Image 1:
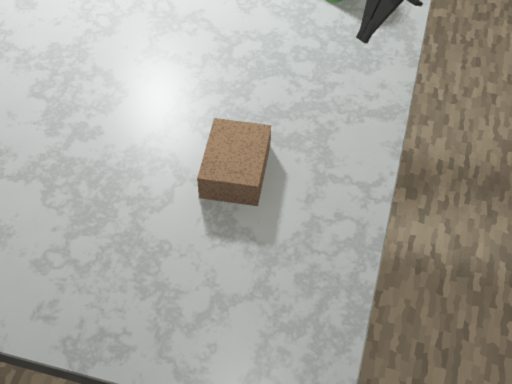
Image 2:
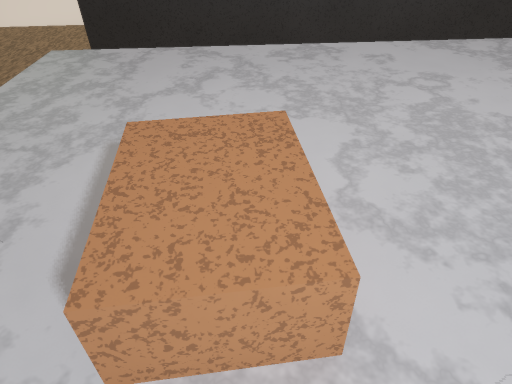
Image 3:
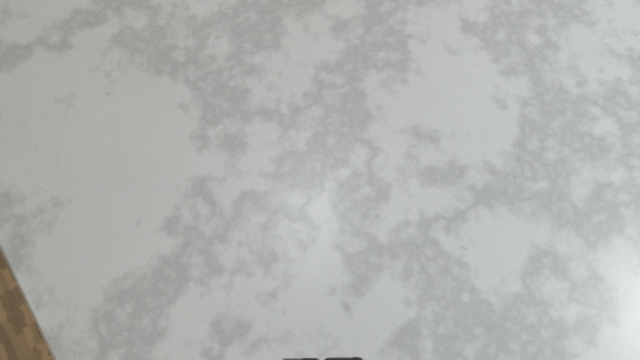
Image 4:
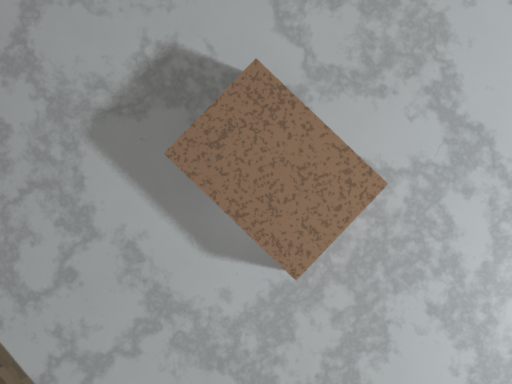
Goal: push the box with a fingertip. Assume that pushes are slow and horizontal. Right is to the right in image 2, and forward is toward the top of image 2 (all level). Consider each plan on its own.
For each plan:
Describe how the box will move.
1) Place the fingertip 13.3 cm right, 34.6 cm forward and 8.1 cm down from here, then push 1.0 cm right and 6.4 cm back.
It slides, and turns clockwise by about 15° (seen from above).
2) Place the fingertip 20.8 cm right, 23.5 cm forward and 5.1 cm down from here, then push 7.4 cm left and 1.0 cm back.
It slides, and turns clockwise by about 30° (seen from above).
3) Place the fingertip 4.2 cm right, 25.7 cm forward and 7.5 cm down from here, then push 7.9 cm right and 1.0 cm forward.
It slides, and turns clockwise by about 25° (seen from above).
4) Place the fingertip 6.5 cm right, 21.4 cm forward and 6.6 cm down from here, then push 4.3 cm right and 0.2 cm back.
It slides, and turns counterclockwise by about 15° (seen from above).
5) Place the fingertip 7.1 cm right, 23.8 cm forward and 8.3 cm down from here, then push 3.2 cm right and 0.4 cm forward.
It slides along with almost no turn.
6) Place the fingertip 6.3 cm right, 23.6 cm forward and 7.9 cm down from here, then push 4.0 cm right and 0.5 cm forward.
It slides along with almost no turn.
